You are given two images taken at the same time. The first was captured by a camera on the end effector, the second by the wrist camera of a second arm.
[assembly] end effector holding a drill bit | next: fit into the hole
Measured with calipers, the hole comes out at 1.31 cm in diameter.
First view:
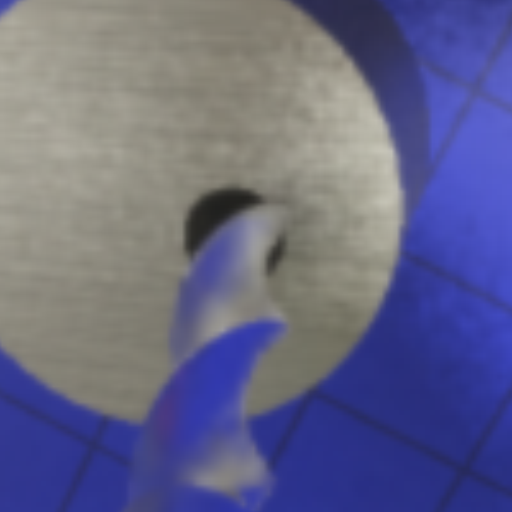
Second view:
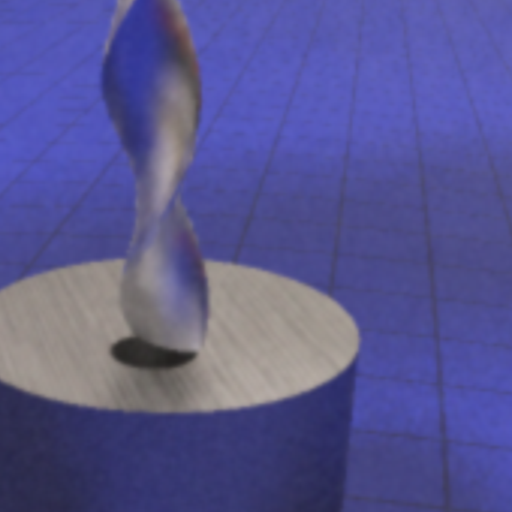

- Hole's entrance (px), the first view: (233, 237)
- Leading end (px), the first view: (246, 236)
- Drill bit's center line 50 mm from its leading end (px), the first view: (209, 441)
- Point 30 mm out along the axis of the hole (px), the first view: (174, 317)
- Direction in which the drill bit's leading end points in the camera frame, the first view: [0.00, -0.35, 0.94]
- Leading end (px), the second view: (166, 335)
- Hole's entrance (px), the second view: (153, 351)
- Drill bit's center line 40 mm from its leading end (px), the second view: (150, 77)
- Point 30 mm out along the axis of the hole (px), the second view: (153, 155)
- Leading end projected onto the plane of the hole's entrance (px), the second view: (166, 356)
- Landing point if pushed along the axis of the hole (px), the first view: (251, 229)

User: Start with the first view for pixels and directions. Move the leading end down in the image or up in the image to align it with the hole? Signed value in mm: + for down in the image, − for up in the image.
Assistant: 1

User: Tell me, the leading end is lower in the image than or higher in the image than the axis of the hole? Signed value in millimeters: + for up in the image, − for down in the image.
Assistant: 1

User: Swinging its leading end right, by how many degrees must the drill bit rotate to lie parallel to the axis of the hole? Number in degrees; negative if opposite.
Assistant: 7.6

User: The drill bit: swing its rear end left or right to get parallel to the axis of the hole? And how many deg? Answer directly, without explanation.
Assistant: Left, 7.6°

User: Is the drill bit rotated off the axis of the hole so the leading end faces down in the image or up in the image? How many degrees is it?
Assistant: Up, 5.5°

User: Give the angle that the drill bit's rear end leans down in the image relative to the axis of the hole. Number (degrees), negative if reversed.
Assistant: 5.5
